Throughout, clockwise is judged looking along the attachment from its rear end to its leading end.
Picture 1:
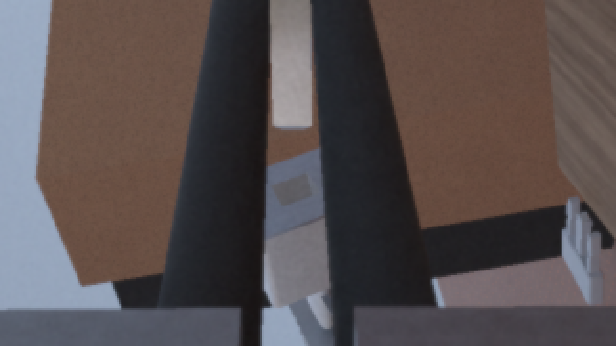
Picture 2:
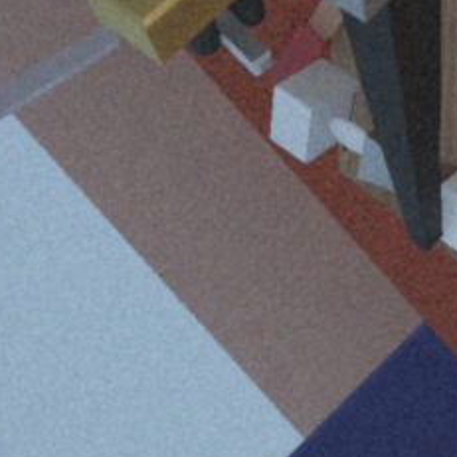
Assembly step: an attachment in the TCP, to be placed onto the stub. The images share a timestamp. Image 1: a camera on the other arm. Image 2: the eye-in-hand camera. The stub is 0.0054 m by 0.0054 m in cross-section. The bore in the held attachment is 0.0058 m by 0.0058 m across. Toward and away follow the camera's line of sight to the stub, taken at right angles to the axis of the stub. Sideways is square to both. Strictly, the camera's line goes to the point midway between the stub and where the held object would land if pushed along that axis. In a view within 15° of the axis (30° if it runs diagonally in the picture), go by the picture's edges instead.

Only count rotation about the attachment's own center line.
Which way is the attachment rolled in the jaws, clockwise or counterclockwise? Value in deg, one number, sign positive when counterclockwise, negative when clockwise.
-20.5
